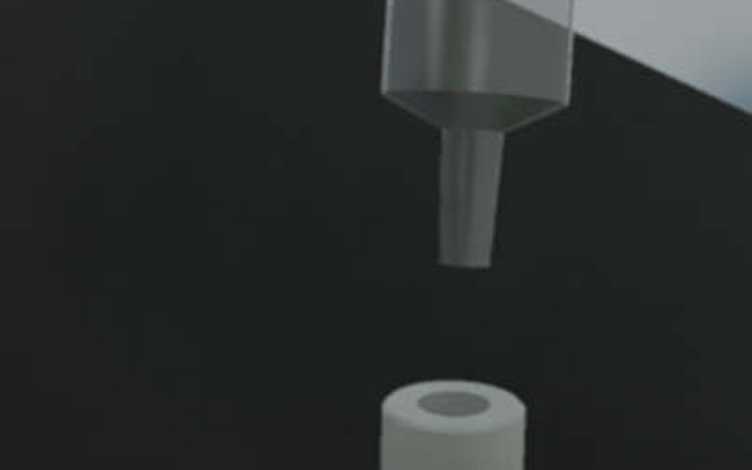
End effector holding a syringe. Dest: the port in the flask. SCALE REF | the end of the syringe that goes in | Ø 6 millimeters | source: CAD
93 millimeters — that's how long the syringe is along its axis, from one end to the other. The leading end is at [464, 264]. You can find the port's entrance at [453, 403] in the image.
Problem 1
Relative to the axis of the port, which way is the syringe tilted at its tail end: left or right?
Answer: right
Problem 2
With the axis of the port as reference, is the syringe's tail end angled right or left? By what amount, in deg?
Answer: right, 2 deg
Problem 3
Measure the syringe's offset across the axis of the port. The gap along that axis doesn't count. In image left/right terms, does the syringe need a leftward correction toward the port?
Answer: Yes
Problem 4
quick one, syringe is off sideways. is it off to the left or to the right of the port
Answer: to the right
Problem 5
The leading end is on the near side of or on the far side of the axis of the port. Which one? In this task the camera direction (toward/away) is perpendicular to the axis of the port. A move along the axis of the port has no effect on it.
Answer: near side
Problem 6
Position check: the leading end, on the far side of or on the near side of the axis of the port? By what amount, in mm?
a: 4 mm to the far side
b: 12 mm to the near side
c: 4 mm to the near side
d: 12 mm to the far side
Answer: c
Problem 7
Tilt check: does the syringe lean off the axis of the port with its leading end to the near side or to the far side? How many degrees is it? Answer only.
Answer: near side, 10 deg
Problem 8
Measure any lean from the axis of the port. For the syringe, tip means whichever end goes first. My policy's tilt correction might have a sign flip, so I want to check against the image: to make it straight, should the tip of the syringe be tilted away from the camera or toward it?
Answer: The tip should be tilted away from the camera.
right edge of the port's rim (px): [490, 404]
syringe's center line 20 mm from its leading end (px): [477, 58]
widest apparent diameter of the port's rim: 74 px
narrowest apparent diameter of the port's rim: 26 px
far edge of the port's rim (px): [454, 391]
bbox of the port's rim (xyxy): [416, 391, 490, 416]
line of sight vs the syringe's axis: 87 deg
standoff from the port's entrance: 15 mm
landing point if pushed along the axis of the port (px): [460, 416]
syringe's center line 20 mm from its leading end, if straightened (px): [469, 56]
